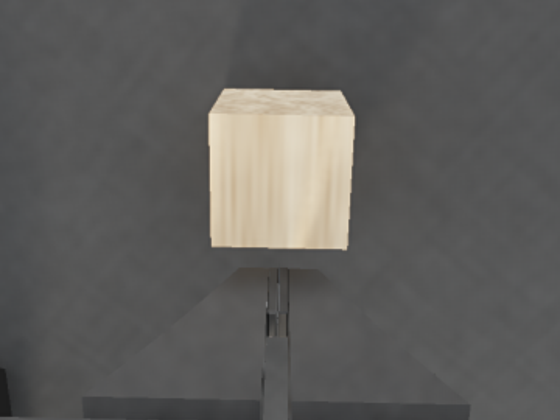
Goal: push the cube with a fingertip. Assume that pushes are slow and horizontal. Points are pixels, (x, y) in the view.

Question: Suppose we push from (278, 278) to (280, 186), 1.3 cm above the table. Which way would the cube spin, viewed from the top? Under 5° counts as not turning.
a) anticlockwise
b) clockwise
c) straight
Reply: c
